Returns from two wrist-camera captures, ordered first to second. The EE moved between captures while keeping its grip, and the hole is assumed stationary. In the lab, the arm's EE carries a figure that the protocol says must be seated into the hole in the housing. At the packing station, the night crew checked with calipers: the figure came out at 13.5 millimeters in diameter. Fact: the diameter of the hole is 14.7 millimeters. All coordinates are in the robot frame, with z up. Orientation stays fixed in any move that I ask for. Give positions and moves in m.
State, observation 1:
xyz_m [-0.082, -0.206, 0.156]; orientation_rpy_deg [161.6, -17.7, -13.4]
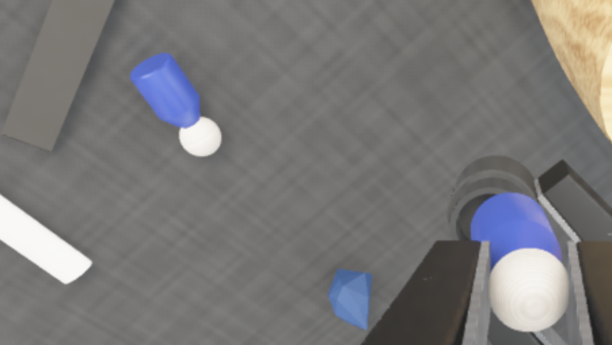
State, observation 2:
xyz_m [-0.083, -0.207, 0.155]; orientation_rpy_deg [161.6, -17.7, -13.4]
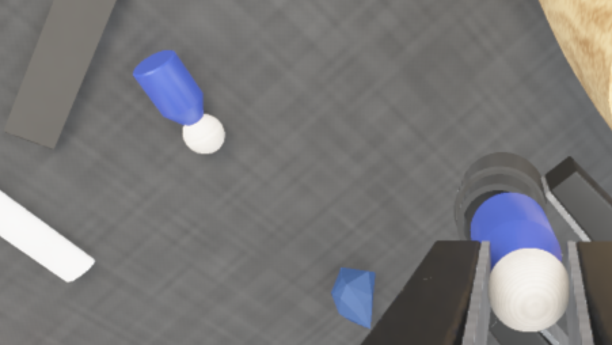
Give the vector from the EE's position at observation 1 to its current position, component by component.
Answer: [-0.001, -0.001, -0.001]

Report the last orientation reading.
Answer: [161.6, -17.7, -13.4]

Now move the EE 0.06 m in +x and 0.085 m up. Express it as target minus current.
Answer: [0.060, 0.000, 0.085]
